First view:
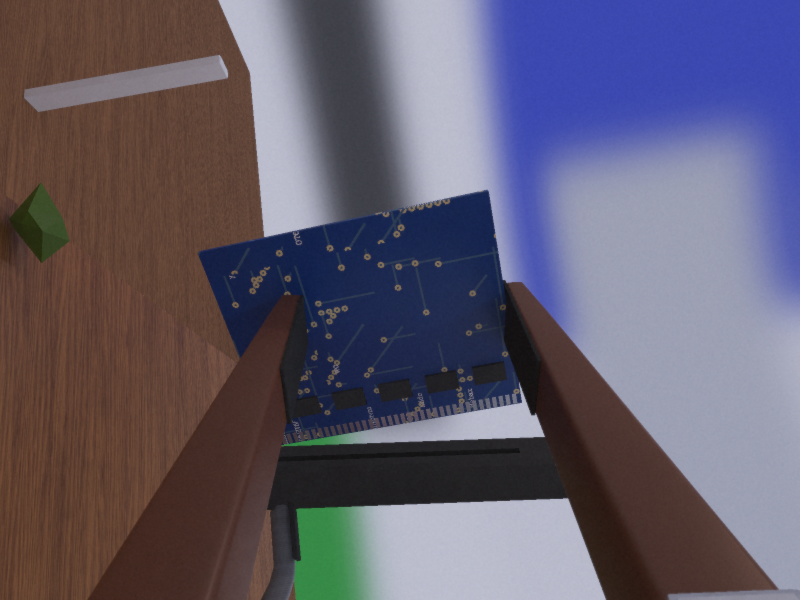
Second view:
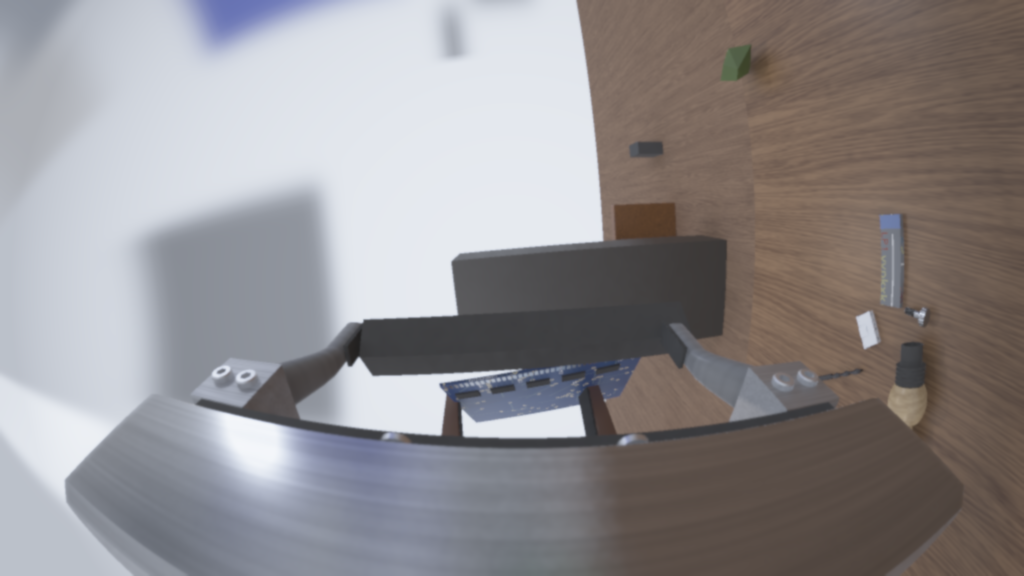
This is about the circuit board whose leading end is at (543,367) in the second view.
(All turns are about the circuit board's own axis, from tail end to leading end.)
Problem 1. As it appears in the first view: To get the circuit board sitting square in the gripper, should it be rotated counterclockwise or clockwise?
Counterclockwise

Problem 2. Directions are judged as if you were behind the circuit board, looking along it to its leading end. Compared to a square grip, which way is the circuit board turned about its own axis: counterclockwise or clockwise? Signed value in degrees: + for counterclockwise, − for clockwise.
-2

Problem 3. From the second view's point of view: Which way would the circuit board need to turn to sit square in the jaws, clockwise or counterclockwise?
Clockwise

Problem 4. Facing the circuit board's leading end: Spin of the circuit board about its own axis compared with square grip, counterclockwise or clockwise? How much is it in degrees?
Counterclockwise, 2°
